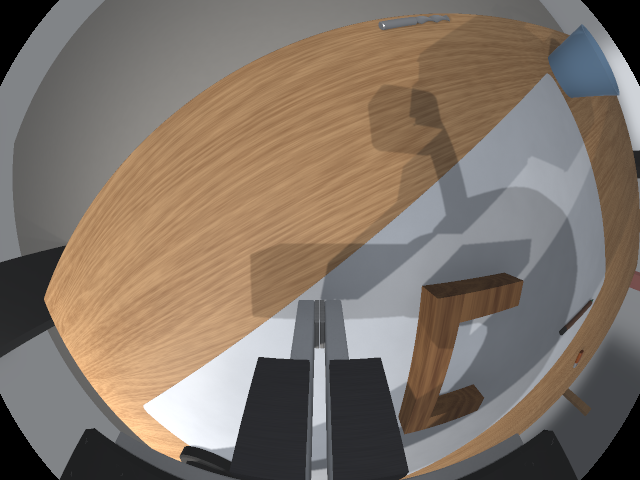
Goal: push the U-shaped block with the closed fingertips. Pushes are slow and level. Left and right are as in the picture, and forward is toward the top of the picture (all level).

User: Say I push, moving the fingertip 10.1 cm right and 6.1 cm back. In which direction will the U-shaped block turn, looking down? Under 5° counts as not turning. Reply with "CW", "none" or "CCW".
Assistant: none

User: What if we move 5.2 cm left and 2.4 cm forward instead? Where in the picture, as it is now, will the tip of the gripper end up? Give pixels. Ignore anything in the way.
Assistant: [226, 270]

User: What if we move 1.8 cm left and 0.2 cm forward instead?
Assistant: [286, 310]
